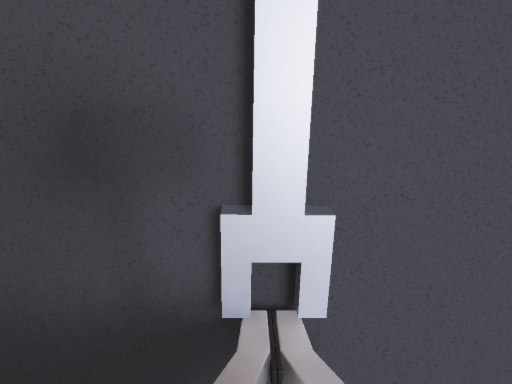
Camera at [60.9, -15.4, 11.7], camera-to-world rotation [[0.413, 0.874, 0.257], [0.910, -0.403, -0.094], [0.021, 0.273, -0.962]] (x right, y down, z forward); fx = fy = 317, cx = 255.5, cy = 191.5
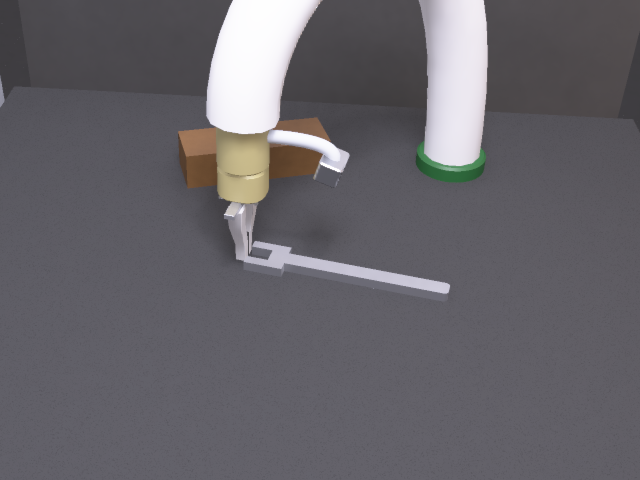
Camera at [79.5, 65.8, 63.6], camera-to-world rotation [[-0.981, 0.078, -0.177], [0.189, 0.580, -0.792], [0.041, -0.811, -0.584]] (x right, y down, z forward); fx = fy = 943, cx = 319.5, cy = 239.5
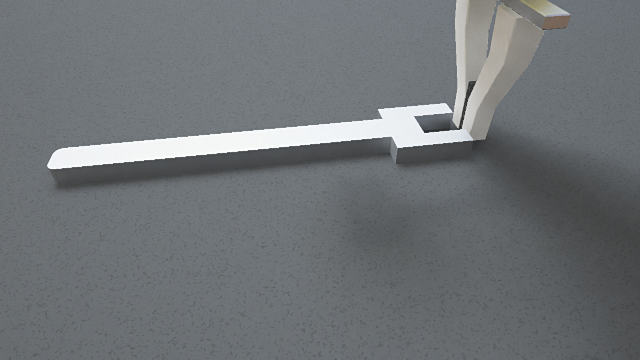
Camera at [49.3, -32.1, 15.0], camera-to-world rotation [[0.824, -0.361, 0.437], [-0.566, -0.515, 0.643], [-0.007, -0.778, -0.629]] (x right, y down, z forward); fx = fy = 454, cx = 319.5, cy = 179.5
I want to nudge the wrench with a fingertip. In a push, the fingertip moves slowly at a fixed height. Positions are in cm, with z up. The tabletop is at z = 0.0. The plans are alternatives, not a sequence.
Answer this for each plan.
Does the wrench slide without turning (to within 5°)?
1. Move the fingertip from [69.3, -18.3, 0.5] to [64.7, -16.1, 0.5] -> Yes.
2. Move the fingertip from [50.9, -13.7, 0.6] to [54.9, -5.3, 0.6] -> No.
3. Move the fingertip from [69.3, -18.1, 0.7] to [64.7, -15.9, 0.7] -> Yes.
